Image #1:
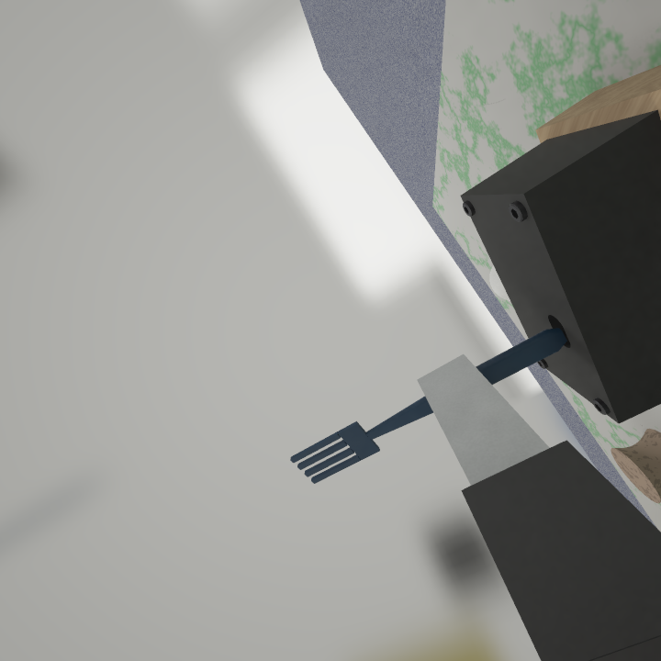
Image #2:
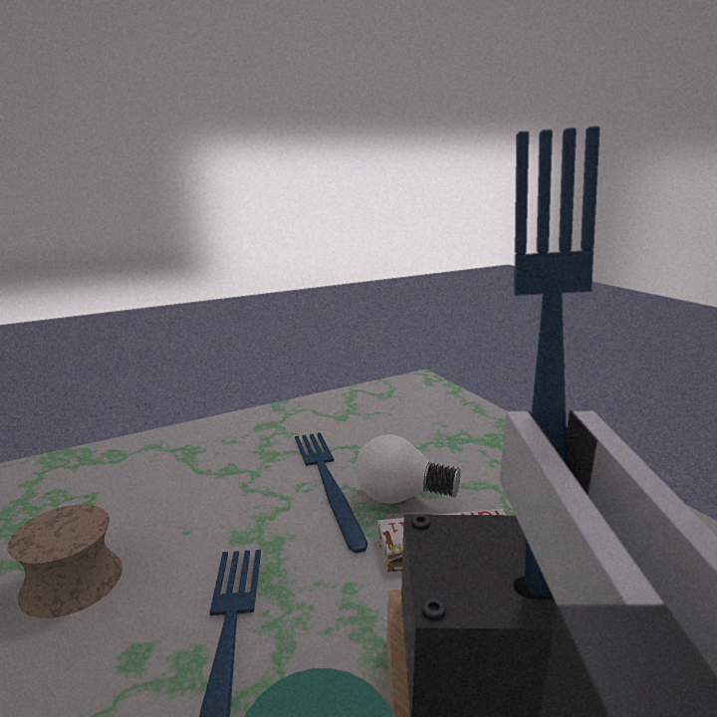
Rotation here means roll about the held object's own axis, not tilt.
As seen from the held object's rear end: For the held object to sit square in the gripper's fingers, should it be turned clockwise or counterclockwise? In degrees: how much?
2° counterclockwise
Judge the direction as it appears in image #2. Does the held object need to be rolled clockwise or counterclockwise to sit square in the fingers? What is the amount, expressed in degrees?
2° counterclockwise
